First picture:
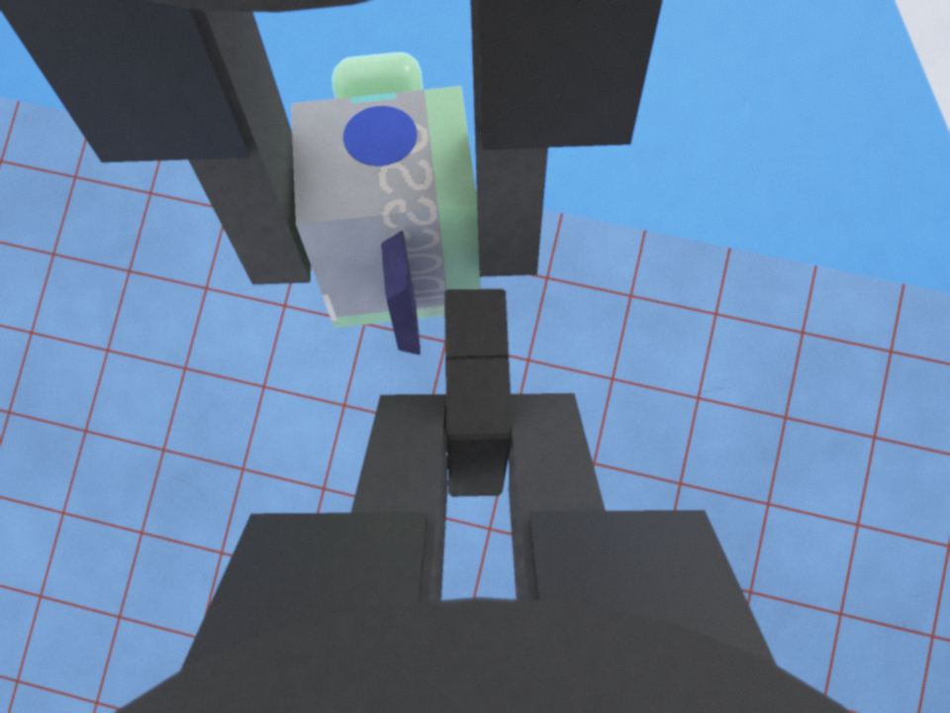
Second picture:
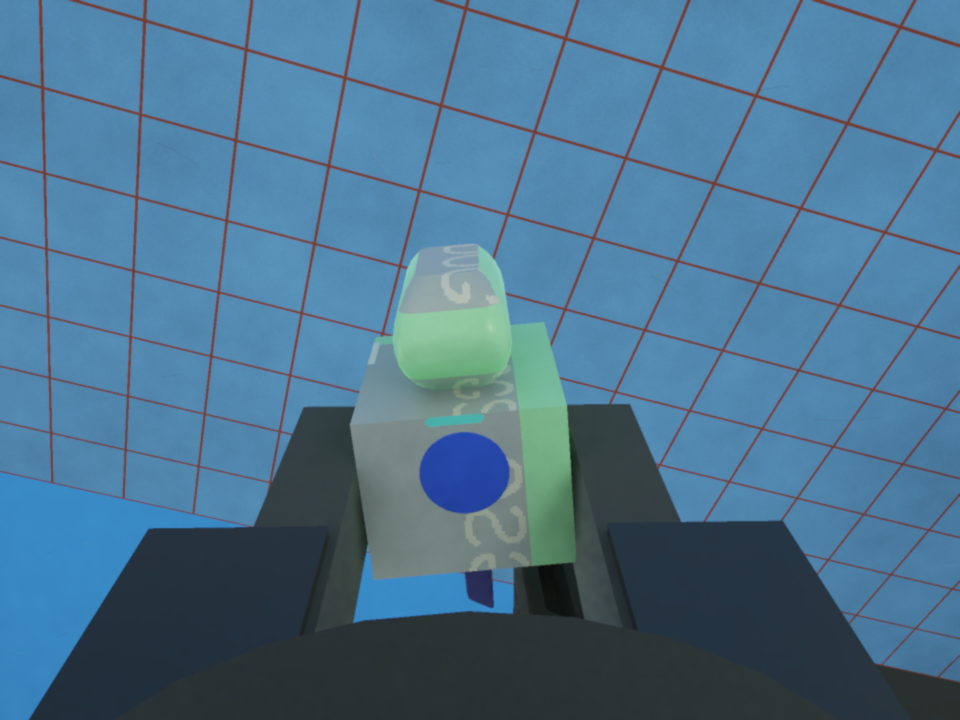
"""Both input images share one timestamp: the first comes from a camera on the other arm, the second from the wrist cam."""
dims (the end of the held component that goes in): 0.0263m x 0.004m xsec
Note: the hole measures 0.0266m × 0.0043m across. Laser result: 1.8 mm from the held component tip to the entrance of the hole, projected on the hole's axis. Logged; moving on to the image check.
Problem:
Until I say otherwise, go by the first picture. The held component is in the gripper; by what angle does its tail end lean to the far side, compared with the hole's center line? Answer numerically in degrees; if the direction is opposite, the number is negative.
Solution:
0.6

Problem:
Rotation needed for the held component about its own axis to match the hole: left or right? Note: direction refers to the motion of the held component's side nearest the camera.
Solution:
right

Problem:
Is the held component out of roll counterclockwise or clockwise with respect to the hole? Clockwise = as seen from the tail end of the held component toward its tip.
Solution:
clockwise

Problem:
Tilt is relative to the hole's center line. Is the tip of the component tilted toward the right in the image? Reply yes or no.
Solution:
yes

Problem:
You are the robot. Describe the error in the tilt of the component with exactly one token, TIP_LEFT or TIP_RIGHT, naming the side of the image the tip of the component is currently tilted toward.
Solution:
TIP_RIGHT

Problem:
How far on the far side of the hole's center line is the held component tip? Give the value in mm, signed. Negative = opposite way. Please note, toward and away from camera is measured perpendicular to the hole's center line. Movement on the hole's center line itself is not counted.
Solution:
0.6
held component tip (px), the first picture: (403, 325)
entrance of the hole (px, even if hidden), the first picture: (473, 332)
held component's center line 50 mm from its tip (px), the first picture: (381, 92)
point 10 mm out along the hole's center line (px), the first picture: (471, 280)
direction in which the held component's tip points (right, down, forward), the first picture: [0.12, 0.91, -0.40]
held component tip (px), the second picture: (479, 563)
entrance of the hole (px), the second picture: (551, 571)
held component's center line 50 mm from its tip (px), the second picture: (448, 261)
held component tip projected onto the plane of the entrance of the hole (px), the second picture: (479, 572)
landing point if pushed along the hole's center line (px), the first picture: (403, 335)
